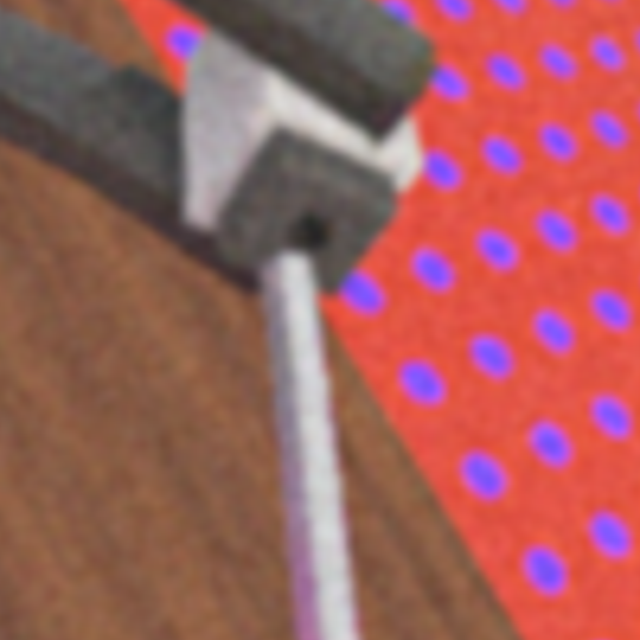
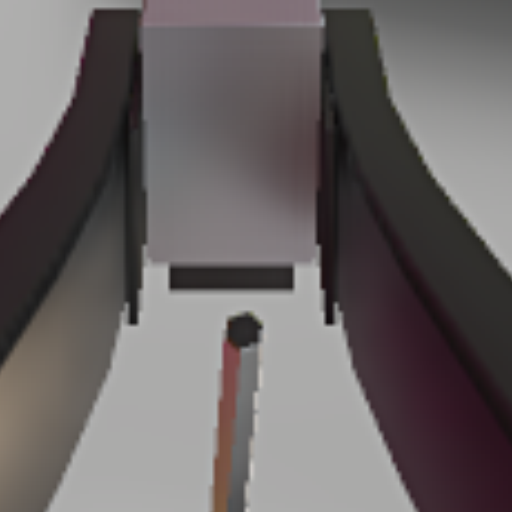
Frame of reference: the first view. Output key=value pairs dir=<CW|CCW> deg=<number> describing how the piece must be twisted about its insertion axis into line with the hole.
dir=CW deg=11
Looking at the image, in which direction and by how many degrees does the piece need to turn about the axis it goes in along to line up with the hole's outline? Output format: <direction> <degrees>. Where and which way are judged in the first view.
clockwise 11
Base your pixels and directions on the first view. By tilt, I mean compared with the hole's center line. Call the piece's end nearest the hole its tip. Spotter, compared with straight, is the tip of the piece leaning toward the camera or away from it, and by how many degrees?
Toward the camera, 4°
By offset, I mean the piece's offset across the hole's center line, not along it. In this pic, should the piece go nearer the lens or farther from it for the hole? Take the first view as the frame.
Farther
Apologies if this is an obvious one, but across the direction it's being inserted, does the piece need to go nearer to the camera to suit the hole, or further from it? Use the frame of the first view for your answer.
further
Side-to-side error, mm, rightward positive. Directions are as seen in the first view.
-1.9 mm
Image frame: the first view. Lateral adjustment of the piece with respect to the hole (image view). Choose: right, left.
Right
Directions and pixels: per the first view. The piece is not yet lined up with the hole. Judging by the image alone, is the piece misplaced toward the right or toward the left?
Toward the left
